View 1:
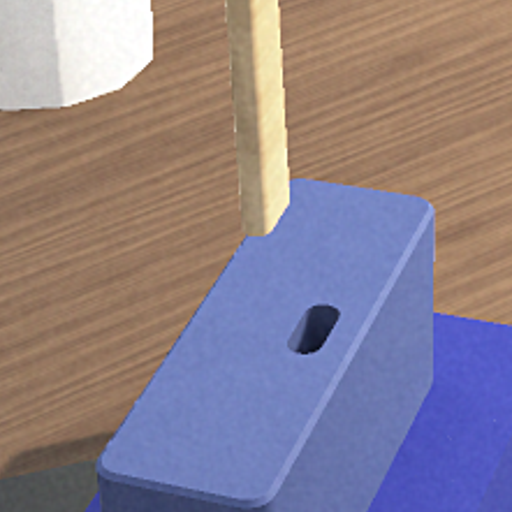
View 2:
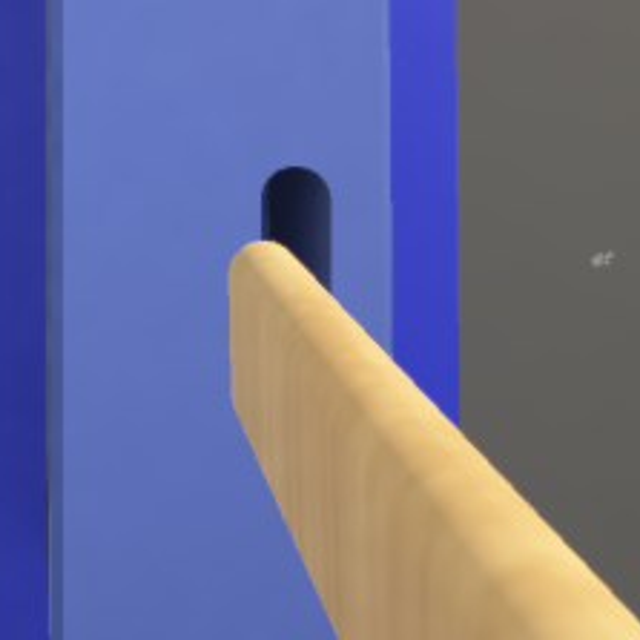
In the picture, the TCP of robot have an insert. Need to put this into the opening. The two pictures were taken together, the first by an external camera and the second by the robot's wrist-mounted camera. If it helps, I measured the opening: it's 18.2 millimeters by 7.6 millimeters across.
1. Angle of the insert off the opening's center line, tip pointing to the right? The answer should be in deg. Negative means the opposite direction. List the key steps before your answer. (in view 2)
Tip at [265, 335]
50 mm back along its center line: [443, 612]
If it were straight, that would be at [463, 616]
The difference has a component of 20.0 px to the left
At about 21.32 px/mm, that's 20.0 / 21.32 = 0.9 mm
Its back end leans asin(0.9 / 50) = 1° that way, so its tip points to the right
Answer: 1

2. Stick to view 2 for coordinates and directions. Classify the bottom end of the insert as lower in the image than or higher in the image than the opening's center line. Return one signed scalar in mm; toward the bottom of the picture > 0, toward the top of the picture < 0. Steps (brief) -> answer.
Tip at [265, 335], opening at [296, 248]
Gap along the axis ≈ 28.3 mm
Pushed straight in, it lands at [216, 266]
Its miss has a component of 19.8 px toward the bottom of the picture
Scale that way ≈ 9.03 px/mm
Offset = 19.8 / 9.03 = 2.2 mm
Answer: 2.2

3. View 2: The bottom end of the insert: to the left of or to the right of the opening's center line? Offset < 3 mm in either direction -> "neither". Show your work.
Tip at [265, 335], opening at [296, 248]
Gap along the axis ≈ 28.3 mm
Pushed straight in, it lands at [216, 266]
Its miss has a component of 80.1 px to the left
Scale that way ≈ 9.19 px/mm
Offset = 80.1 / 9.19 = 8.7 mm
Answer: left

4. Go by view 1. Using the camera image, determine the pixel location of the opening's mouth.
[313, 329]

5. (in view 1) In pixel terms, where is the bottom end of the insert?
[265, 214]

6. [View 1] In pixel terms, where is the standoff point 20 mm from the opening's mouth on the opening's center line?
[311, 249]

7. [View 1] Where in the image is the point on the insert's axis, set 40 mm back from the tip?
[254, 38]

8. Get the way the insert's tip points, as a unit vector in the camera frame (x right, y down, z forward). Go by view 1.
[0.09, 0.78, 0.62]

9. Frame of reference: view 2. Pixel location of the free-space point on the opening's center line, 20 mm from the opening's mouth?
[342, 291]

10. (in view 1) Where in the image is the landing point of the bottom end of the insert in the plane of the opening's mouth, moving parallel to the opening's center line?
[271, 327]

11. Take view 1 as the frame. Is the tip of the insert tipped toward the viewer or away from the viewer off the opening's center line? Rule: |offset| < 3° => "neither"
neither
